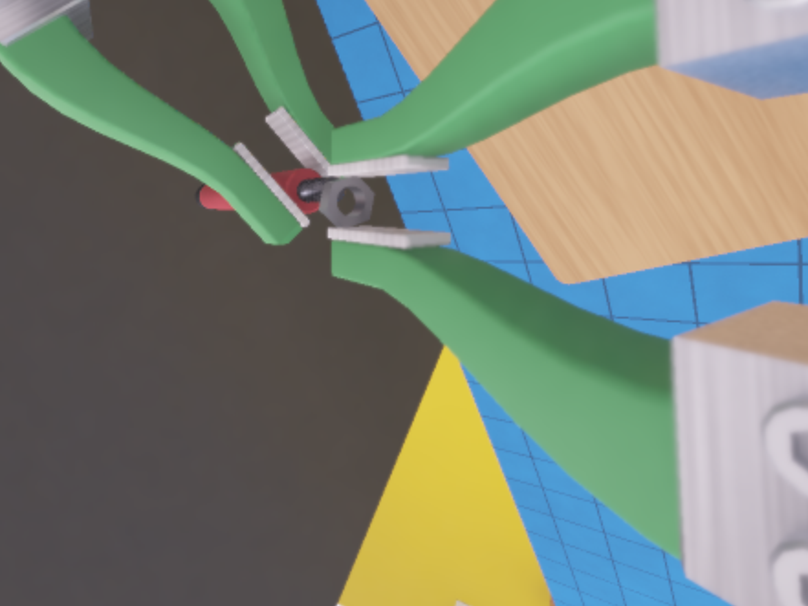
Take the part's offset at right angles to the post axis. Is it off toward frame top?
No
